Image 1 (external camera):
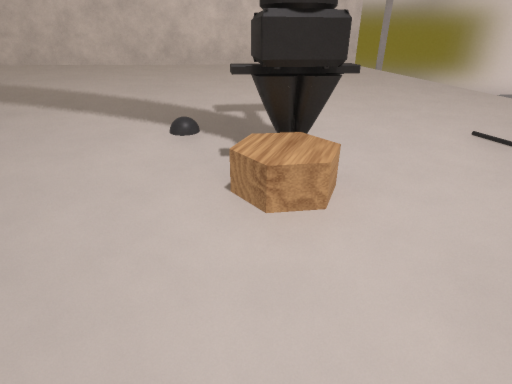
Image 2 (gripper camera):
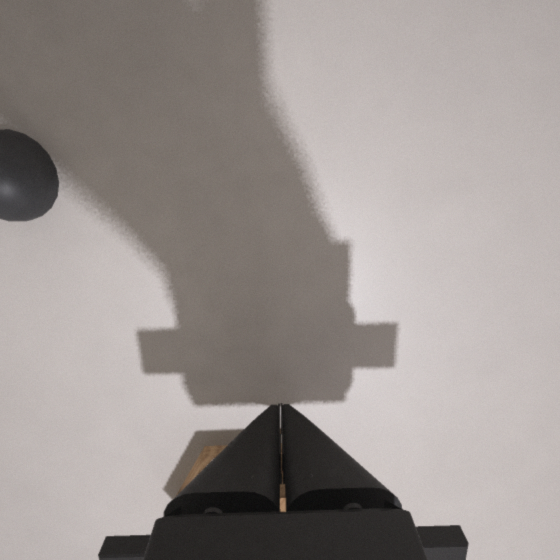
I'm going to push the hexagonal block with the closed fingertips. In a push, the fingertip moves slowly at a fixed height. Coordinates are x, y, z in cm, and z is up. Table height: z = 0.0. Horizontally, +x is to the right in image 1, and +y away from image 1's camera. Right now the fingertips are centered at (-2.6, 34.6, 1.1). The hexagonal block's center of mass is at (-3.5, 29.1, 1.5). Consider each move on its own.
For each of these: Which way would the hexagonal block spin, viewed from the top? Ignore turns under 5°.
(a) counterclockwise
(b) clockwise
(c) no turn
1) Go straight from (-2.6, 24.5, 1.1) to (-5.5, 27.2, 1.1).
b
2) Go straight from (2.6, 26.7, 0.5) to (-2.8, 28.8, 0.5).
c
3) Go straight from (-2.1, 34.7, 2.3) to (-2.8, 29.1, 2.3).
b
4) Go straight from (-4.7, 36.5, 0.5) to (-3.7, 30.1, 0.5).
c
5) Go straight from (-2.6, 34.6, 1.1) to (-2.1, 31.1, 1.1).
b
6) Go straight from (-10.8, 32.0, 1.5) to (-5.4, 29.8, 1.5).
c
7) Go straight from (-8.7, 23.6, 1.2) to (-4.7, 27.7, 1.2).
c
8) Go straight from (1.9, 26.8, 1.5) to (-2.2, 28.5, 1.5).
c
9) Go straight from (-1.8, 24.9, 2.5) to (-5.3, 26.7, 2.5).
b
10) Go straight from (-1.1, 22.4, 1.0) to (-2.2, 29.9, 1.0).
a
